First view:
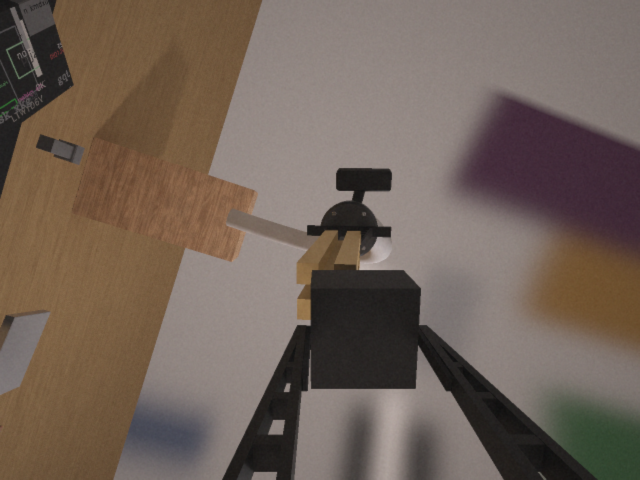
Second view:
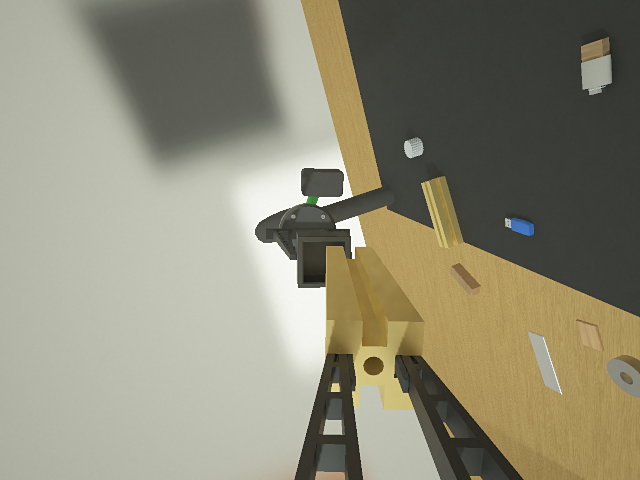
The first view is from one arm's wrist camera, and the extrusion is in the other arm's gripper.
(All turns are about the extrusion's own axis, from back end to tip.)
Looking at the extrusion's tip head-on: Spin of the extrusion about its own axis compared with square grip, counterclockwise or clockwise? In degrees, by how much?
0°
